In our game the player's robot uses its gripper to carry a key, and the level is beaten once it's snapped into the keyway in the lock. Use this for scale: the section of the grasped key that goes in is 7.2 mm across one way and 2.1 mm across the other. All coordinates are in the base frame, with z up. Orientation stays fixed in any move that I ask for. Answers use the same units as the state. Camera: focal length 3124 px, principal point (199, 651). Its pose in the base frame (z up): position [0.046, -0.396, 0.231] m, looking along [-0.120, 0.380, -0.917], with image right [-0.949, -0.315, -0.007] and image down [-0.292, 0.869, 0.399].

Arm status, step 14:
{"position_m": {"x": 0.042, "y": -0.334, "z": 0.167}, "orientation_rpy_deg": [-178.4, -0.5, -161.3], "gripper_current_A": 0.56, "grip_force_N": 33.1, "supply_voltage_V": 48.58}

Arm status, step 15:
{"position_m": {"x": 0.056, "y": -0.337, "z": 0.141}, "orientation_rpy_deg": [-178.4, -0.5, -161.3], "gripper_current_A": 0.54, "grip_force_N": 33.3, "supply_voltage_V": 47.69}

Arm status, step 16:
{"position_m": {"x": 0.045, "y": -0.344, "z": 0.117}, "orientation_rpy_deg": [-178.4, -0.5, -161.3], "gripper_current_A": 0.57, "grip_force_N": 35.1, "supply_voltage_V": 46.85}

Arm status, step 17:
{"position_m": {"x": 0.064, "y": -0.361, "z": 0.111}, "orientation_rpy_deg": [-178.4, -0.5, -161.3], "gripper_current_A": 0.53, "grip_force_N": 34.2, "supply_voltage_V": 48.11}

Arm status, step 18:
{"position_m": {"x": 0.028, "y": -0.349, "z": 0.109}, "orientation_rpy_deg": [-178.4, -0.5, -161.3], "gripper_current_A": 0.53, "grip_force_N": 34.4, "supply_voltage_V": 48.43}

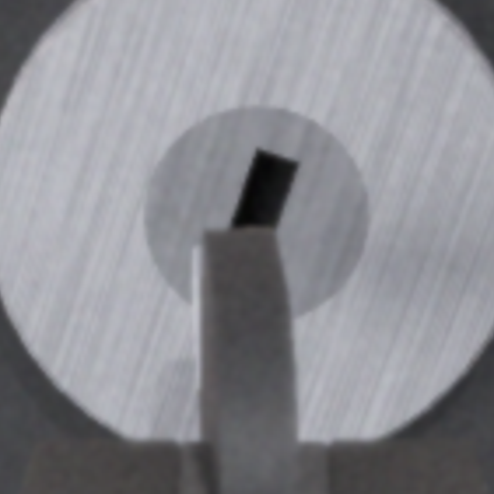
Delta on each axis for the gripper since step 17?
{"x": -0.036, "y": 0.012, "z": -0.002}
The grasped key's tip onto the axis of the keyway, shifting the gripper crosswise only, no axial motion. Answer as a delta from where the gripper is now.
{"x": -0.002, "y": -0.004, "z": 0.000}
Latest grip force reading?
34.4 N
